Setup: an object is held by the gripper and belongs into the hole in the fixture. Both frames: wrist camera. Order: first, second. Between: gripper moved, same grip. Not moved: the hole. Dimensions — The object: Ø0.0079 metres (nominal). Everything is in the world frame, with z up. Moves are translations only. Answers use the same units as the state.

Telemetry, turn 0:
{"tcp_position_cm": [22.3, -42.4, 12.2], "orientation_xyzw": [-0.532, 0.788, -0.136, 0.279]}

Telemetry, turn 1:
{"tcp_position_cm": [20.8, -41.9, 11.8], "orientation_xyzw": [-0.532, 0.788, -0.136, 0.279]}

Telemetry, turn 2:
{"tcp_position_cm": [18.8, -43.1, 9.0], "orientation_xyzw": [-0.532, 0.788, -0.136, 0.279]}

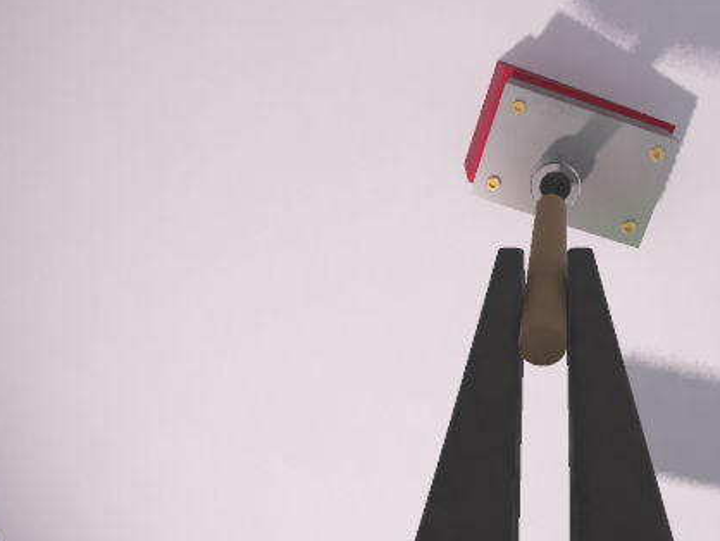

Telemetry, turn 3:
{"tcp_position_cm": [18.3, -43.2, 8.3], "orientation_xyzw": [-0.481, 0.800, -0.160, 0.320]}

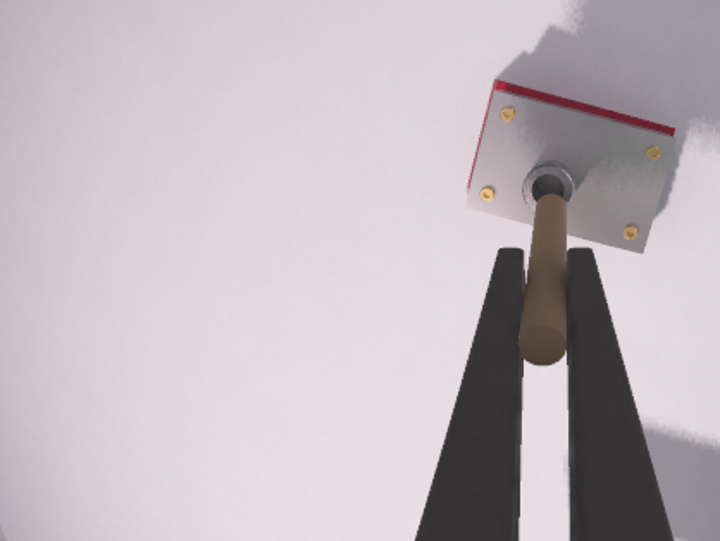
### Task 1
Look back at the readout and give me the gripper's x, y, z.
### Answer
[18.3, -43.2, 8.3]
